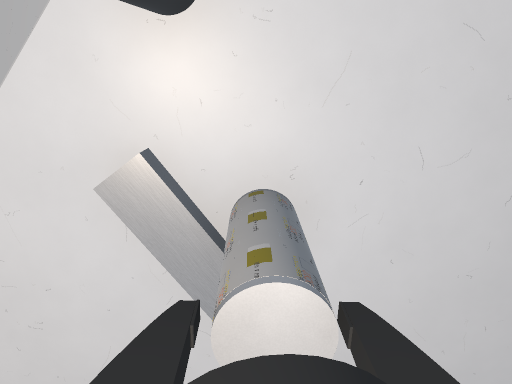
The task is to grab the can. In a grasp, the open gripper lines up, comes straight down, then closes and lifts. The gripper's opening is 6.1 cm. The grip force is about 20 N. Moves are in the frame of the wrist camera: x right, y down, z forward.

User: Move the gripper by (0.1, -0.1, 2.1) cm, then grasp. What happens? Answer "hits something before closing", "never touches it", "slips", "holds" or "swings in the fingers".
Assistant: holds

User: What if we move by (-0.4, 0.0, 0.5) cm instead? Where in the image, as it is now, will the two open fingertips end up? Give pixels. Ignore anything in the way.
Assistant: (192, 305) and (326, 307)

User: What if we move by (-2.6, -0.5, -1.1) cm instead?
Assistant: (131, 306) and (280, 308)

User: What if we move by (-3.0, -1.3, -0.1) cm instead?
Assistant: (132, 281) and (271, 283)

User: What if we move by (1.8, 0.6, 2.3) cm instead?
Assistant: (243, 305) and (361, 307)
